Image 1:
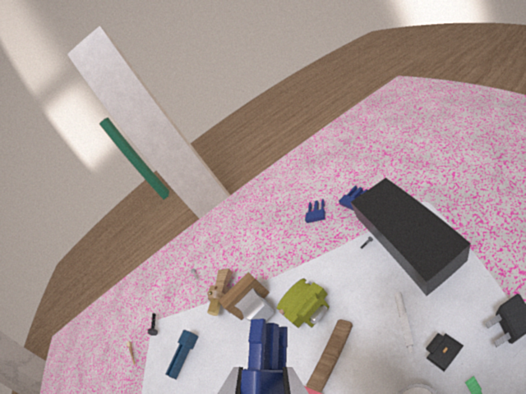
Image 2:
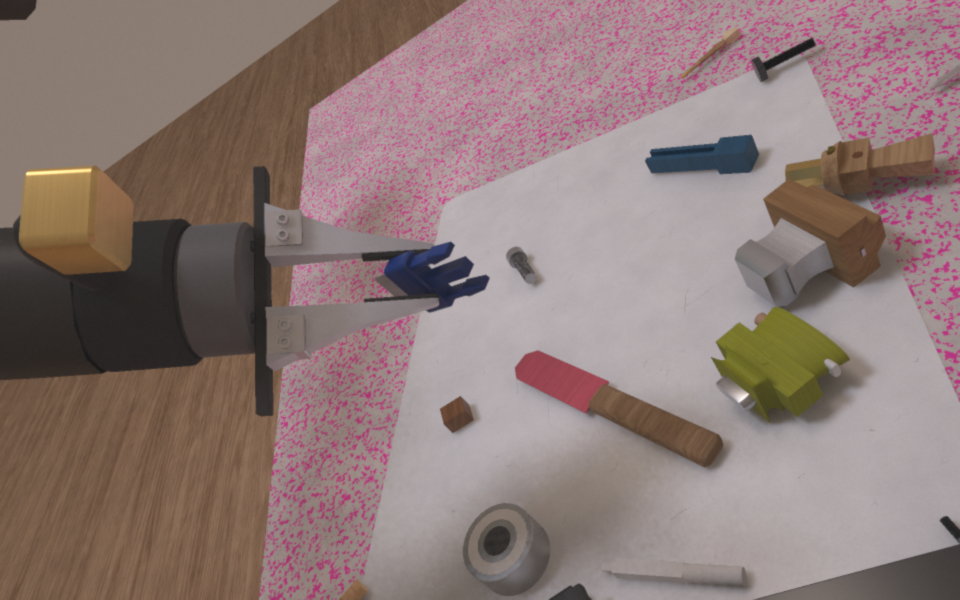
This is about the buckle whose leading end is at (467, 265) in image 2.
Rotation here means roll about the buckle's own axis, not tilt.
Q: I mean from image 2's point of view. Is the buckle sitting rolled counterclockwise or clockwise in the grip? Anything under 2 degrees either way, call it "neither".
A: clockwise
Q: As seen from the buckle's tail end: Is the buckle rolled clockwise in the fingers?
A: no
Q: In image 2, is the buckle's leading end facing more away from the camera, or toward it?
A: toward
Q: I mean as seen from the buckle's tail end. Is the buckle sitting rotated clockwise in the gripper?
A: no
